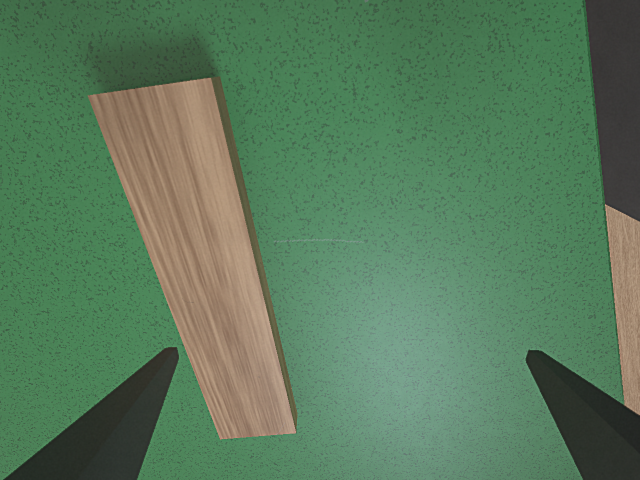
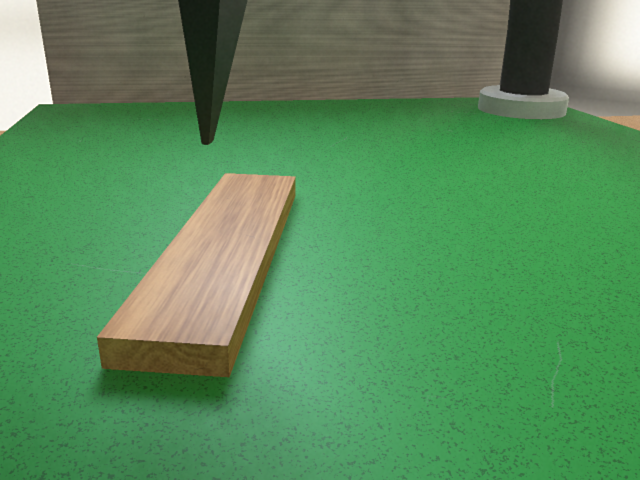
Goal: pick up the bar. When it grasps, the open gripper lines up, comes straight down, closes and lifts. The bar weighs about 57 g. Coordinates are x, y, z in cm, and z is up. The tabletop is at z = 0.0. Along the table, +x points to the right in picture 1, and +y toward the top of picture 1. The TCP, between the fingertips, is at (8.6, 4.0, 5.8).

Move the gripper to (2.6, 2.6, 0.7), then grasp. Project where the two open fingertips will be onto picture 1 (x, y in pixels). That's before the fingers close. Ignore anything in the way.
(92, 294) and (330, 295)

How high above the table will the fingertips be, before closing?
0.7 cm

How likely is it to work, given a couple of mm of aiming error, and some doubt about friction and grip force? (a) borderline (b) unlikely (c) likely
c
